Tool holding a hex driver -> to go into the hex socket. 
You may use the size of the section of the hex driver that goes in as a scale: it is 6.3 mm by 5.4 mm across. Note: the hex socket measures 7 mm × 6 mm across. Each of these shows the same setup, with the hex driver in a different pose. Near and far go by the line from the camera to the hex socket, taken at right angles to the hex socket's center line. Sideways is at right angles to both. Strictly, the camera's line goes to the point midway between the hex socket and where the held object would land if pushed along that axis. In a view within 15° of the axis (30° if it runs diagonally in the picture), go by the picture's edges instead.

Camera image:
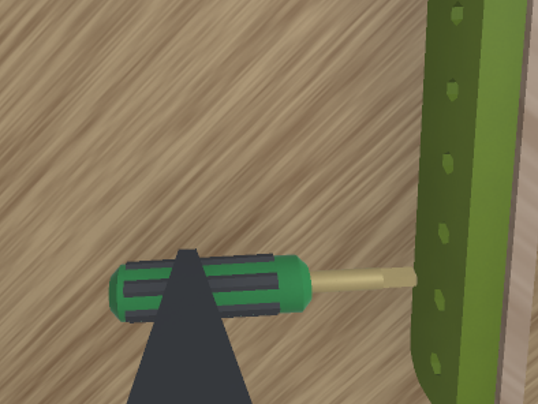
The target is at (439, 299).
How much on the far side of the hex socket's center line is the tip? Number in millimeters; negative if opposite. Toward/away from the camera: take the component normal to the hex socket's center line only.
-3.8

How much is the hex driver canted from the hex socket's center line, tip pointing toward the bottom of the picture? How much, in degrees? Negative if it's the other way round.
-2

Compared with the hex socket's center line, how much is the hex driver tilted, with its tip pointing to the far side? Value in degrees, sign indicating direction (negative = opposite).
-2

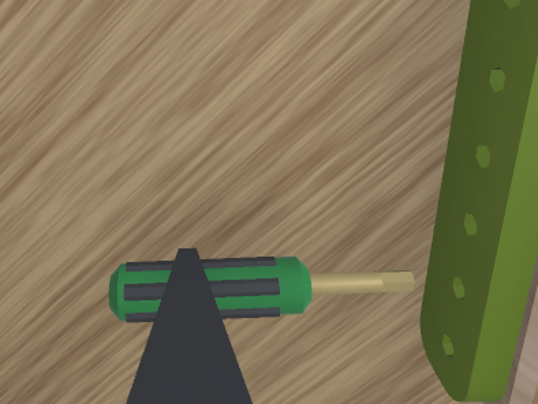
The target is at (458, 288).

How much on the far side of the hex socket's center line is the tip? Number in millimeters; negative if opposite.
3.5

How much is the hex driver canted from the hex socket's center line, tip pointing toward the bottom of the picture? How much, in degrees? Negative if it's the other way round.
-1

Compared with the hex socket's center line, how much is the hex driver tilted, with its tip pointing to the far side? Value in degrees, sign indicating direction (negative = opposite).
-1

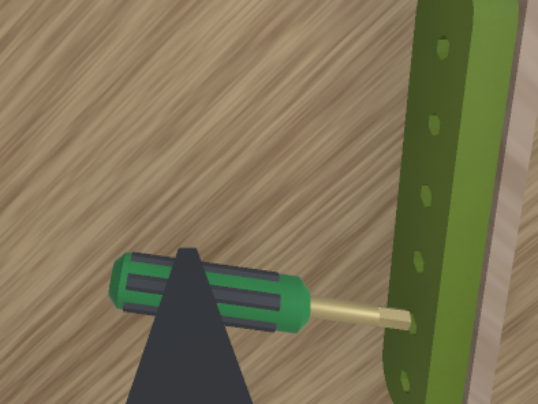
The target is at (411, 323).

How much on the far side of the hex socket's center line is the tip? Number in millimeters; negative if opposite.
-1.1

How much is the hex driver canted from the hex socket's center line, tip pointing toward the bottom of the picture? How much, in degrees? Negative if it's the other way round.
8

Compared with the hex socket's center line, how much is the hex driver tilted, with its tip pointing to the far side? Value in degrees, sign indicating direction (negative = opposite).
4

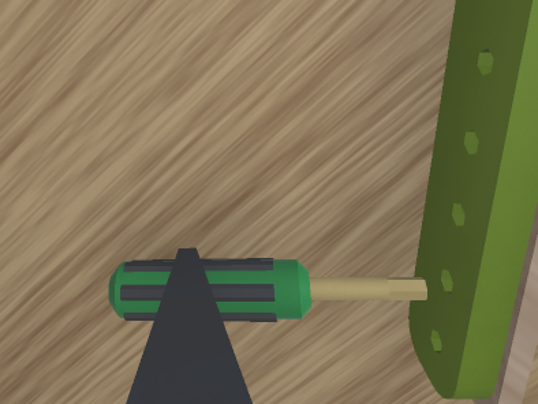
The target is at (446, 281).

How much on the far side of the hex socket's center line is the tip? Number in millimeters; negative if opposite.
-1.3

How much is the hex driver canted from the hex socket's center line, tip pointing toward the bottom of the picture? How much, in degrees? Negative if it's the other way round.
0

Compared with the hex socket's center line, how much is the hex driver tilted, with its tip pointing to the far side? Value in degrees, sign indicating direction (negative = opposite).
-11

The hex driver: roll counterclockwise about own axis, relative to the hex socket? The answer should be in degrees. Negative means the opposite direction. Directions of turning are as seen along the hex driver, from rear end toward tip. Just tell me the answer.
-5
